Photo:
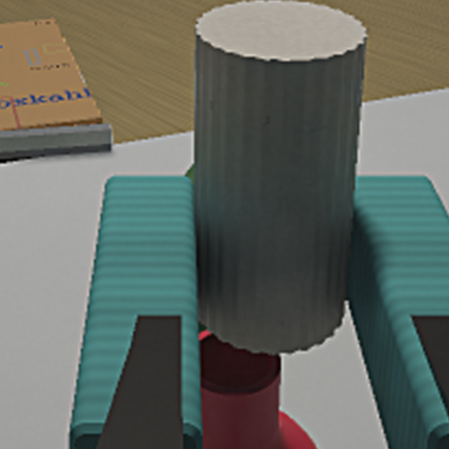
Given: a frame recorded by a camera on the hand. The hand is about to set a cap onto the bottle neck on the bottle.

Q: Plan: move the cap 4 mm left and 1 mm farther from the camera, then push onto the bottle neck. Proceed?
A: Yes. It's already straight, so go ahead.

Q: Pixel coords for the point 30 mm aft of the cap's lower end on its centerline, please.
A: (279, 43)

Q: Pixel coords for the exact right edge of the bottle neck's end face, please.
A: (281, 361)

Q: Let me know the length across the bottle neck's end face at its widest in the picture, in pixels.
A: 99 px

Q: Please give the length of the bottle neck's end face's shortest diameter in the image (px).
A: 69 px

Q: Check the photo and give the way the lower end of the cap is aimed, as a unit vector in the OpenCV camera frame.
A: [0.00, 0.94, 0.34]

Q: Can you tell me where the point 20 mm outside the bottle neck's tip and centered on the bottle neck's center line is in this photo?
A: (236, 204)

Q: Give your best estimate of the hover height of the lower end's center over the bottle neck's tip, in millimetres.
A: 9 mm

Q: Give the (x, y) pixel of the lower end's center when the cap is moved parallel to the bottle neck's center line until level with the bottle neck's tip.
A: (265, 366)

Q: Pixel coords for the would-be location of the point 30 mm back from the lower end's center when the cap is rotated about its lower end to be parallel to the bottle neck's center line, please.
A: (279, 43)
